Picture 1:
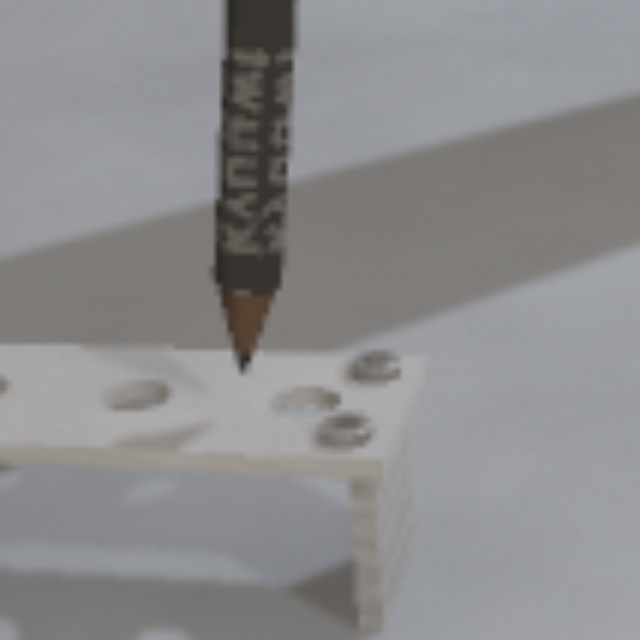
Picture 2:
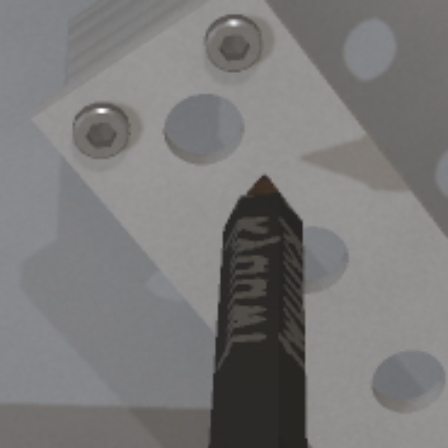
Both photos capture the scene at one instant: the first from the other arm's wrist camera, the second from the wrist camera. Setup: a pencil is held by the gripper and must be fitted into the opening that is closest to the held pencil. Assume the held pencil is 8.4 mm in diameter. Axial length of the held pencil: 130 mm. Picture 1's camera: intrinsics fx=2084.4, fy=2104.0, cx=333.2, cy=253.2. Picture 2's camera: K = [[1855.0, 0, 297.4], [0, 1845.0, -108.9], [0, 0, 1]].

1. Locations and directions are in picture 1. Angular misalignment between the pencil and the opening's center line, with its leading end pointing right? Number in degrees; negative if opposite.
-7

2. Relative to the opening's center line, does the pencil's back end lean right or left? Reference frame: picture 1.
right

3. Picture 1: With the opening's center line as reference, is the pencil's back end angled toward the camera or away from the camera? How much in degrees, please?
away, 1 degree

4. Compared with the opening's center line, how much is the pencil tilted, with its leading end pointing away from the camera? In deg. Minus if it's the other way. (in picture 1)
-1

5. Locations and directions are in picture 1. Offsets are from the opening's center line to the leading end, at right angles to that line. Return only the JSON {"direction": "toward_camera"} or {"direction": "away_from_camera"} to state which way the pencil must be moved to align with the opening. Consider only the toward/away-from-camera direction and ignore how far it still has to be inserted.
{"direction": "away_from_camera"}

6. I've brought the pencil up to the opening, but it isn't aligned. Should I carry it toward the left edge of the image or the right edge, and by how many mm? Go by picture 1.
The right edge, 7.1 mm

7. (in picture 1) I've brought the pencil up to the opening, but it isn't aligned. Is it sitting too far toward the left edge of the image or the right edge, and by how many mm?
The left edge, 7.1 mm
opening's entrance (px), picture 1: [304, 402]
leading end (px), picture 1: [243, 371]
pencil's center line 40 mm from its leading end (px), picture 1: [259, 45]
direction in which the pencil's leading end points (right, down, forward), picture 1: [-0.06, 0.94, 0.33]
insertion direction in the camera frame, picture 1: [0.06, 0.93, 0.36]
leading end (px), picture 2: [264, 178]
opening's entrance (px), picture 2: [204, 129]
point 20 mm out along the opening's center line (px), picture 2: [217, 222]
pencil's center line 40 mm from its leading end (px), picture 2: [259, 376]
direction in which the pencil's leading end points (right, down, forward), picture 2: [-0.01, -0.30, 0.95]
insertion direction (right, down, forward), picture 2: [-0.11, -0.35, 0.93]
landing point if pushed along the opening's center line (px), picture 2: [259, 155]
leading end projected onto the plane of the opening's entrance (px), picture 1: [246, 411]

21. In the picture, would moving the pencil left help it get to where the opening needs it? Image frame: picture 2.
Yes

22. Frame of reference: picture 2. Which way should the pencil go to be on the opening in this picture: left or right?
left
